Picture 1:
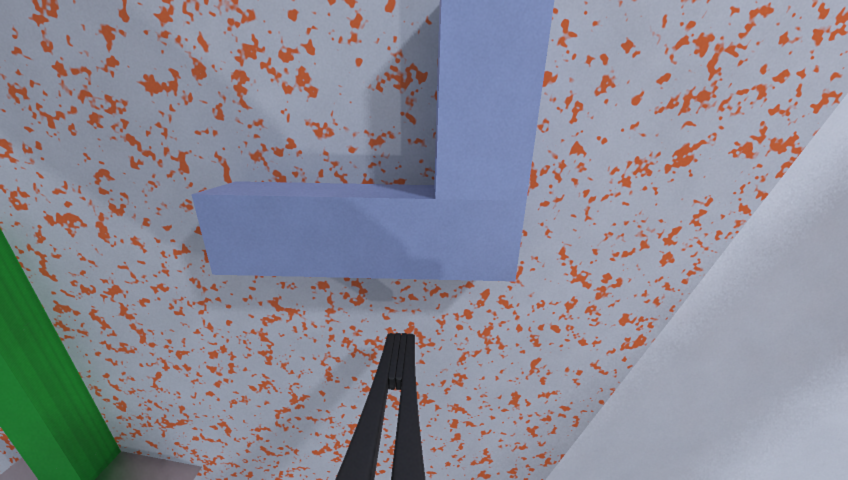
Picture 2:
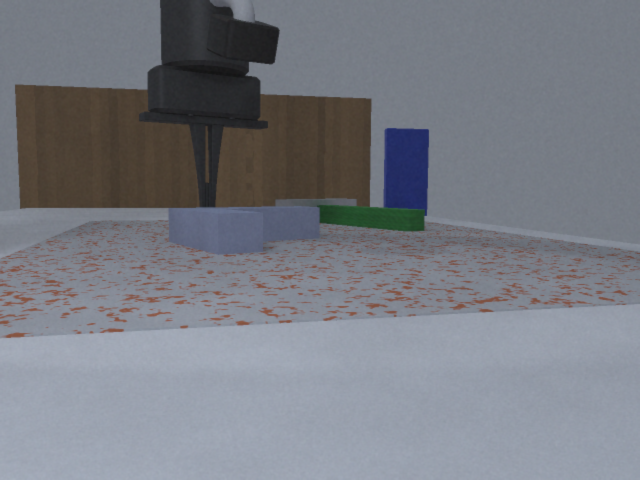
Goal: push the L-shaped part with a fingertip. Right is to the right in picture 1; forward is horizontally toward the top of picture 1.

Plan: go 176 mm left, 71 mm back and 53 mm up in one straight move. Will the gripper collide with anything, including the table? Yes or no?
No
